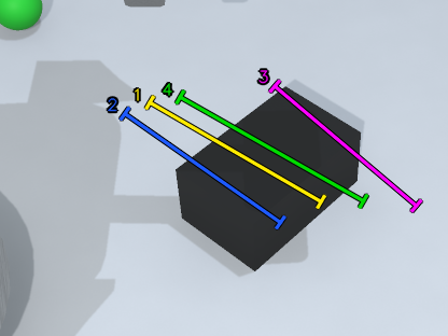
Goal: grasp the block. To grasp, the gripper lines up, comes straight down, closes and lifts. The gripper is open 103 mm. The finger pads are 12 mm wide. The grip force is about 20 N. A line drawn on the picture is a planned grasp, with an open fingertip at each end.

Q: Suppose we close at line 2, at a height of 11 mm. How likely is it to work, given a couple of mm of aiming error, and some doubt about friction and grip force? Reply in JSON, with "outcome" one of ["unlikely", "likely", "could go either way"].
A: {"outcome": "unlikely"}
